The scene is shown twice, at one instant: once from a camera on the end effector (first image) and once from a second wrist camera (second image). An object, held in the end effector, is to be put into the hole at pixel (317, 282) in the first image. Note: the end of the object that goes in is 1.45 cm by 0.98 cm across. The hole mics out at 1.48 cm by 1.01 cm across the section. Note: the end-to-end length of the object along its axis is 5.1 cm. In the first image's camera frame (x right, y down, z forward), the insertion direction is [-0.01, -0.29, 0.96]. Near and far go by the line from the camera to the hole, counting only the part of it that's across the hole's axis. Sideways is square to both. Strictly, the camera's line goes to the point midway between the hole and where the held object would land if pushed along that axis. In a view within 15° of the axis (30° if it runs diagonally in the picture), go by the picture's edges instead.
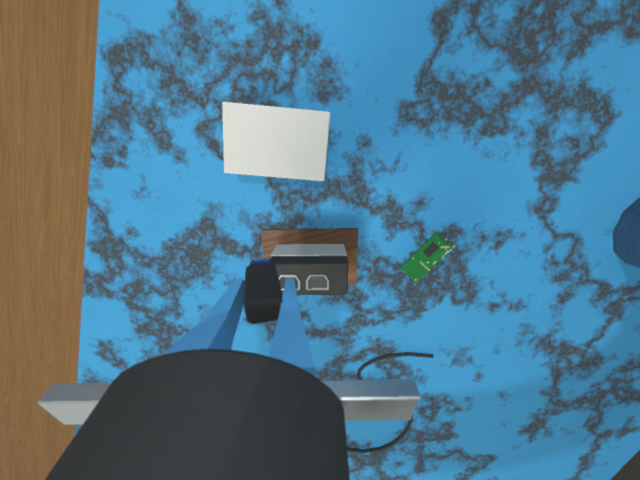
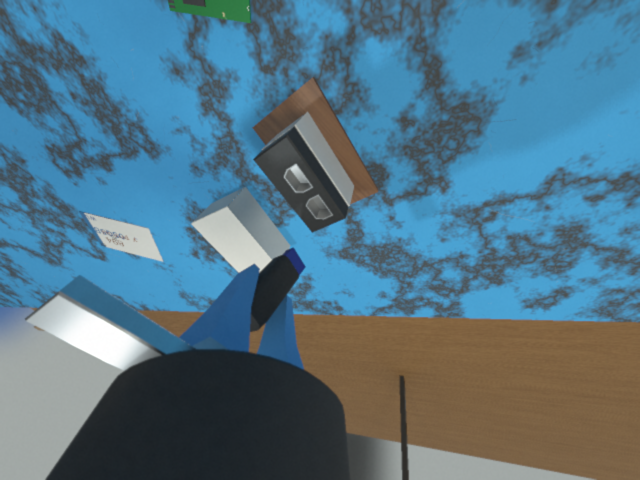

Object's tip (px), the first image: (260, 266)
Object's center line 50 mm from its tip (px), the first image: (264, 309)
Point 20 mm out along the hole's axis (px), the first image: (317, 296)
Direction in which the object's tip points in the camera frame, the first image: [-0.26, -0.28, 0.92]
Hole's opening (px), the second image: (297, 180)
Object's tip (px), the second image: (293, 259)
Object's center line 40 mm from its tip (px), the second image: (257, 301)
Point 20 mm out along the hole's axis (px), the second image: (286, 198)
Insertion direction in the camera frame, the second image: [0.21, -0.64, 0.74]
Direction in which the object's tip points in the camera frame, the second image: [0.34, -0.44, 0.83]
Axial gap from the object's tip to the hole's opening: 21.8 mm
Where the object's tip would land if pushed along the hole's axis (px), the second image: (303, 236)
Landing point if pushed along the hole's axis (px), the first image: (267, 254)

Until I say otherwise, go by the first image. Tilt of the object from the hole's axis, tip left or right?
Left

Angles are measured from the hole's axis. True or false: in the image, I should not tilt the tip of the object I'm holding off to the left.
True

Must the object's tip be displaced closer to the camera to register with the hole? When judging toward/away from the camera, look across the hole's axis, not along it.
No

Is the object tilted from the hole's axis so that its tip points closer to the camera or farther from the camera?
Farther

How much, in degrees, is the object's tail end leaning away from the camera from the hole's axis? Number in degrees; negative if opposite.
-4

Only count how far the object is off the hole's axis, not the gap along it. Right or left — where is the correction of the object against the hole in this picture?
Right

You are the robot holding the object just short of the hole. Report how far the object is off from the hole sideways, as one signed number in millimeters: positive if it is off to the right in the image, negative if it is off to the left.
-39.6 mm

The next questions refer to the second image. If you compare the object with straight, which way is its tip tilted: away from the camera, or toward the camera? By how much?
Away from the camera, 8 degrees

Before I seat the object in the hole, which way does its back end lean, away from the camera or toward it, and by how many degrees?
Toward the camera, by 8 degrees.

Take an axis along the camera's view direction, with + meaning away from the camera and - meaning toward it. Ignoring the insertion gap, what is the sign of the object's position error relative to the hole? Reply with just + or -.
+
